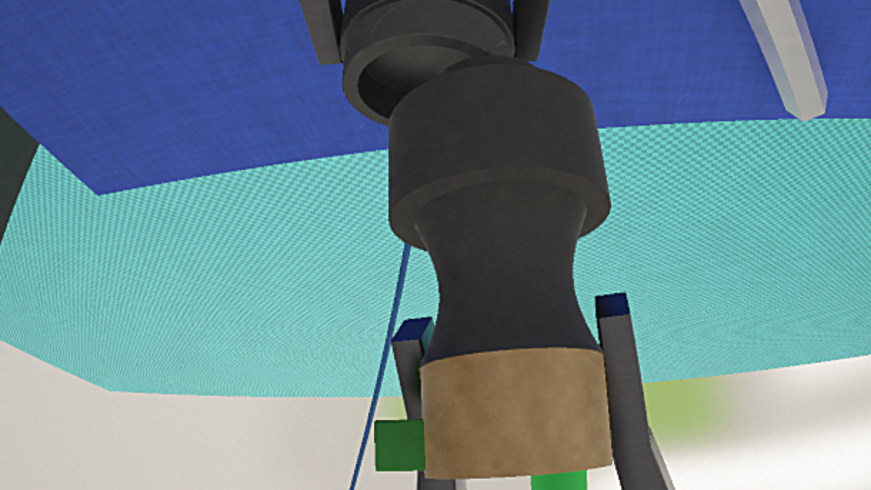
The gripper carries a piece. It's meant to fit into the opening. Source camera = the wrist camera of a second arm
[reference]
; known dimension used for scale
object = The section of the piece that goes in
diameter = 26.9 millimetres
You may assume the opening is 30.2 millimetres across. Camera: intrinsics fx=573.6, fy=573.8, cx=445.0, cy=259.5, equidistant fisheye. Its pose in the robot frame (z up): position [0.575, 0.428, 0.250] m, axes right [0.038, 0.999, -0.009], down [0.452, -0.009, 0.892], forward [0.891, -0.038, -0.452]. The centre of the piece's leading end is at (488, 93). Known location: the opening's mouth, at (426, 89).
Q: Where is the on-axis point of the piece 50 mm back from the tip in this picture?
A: (509, 325)

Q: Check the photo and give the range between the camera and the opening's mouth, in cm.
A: 12.7 cm

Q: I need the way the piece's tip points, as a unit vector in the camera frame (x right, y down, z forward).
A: [-0.04, -0.94, 0.33]

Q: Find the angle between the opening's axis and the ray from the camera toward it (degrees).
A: 54 degrees

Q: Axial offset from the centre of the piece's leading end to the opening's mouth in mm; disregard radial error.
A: 3 mm

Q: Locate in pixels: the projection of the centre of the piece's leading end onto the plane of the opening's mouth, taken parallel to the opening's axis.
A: (488, 81)

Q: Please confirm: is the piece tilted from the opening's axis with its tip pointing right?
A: no

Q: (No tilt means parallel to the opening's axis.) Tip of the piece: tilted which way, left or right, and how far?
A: 2° to the left

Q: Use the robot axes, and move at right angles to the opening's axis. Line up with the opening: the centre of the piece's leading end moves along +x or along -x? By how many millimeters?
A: +x, 2 mm

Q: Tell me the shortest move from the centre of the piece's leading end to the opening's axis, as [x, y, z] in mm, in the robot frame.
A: [2.4, -13.5, -0.3]

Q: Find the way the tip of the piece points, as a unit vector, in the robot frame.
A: [-0.13, -0.05, -0.99]

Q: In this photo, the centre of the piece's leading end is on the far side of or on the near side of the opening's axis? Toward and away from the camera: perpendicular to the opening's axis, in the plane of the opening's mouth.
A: near side

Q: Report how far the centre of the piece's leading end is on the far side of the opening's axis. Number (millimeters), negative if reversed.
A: -3

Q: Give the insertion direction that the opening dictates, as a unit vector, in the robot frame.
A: [-0.14, -0.01, -0.99]

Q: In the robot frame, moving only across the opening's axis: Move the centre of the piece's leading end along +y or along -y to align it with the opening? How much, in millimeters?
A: -y, 14 mm

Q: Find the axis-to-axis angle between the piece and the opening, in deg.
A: 2 degrees
